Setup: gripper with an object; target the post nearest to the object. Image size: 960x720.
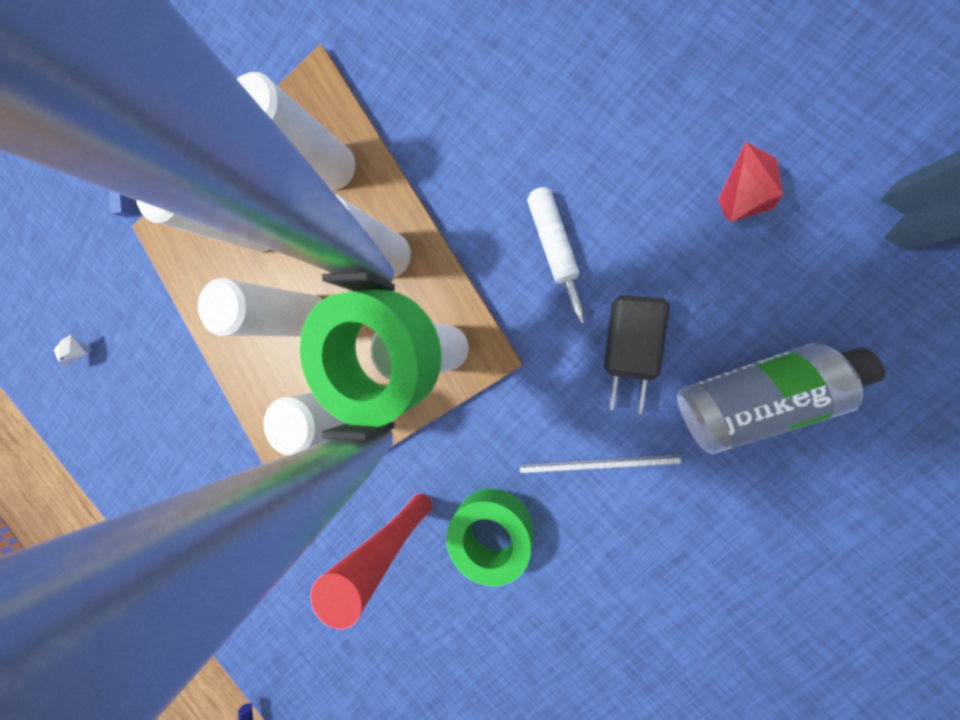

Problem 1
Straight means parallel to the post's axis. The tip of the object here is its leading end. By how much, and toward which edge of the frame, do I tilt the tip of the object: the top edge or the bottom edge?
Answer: 8.9° toward the bottom edge

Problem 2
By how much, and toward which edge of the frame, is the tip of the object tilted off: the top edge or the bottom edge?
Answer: 8.9° toward the top edge

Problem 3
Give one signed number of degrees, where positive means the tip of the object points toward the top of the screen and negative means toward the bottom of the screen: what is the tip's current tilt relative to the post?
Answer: 8.9

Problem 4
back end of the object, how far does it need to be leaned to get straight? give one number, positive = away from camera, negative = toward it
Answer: -6.5°
